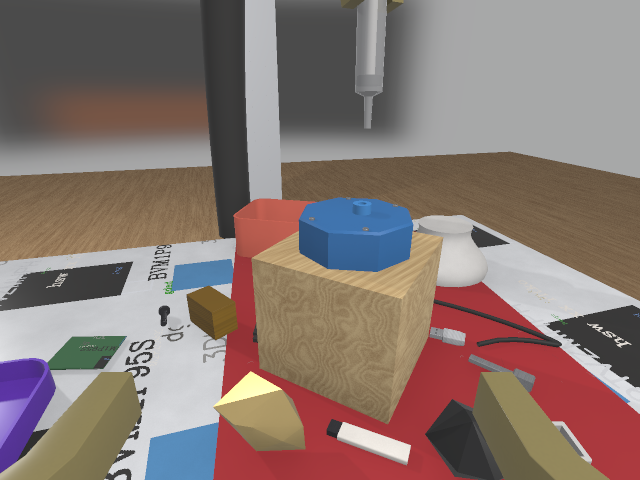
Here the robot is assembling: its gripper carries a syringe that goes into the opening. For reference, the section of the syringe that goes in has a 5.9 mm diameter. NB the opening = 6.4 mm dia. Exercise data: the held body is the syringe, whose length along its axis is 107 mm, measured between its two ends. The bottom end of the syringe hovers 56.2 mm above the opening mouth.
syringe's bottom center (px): (367, 128)
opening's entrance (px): (362, 203)
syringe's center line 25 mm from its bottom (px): (368, 89)
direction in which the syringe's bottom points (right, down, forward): [0.00, 0.94, 0.33]
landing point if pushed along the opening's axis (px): (363, 204)
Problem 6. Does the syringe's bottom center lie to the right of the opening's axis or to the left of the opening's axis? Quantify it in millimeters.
0.6 mm right
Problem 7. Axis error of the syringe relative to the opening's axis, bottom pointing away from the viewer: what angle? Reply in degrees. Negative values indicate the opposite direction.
-4
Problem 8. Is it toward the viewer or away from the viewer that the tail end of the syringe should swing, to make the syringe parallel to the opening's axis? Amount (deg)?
4 degrees toward
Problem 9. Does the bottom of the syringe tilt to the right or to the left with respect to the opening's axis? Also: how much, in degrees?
1 degree right
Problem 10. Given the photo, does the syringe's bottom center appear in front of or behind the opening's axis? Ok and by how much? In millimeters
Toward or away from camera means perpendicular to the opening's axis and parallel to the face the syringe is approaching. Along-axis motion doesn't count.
Hard to tell from this view: somewhere between 9.0 mm in front and 3.0 mm behind. I'd look again from closer, or from another side.
